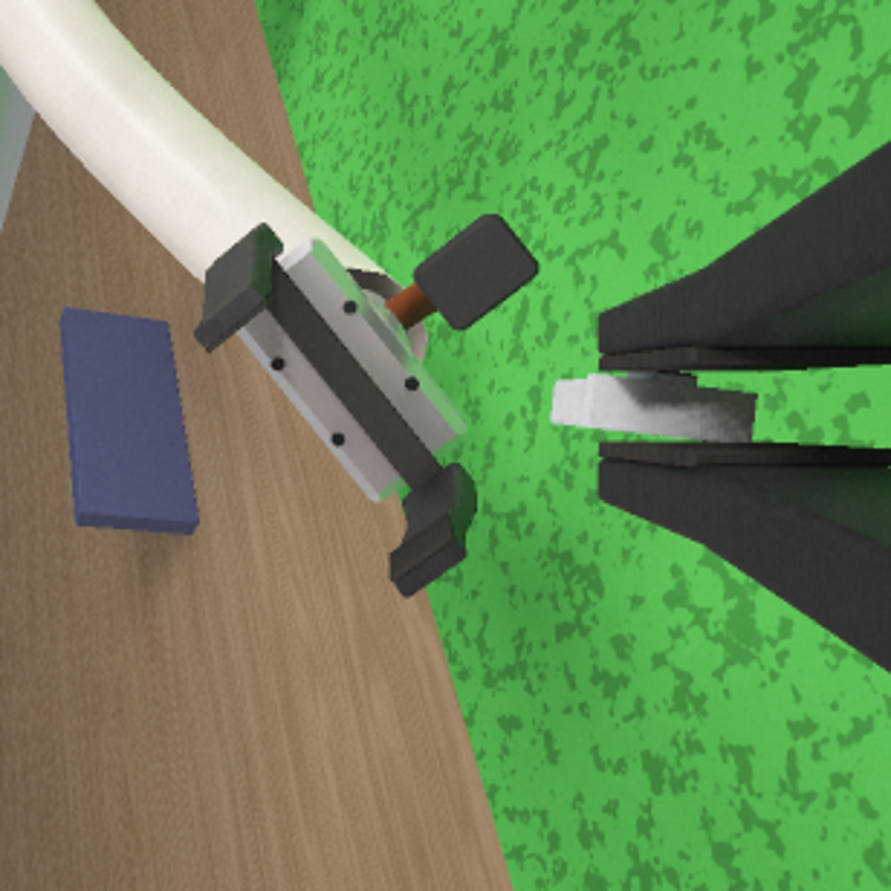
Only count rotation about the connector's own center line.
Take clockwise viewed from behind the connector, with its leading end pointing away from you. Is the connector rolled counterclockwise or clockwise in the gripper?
clockwise

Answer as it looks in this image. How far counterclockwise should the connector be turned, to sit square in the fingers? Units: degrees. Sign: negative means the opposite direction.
7
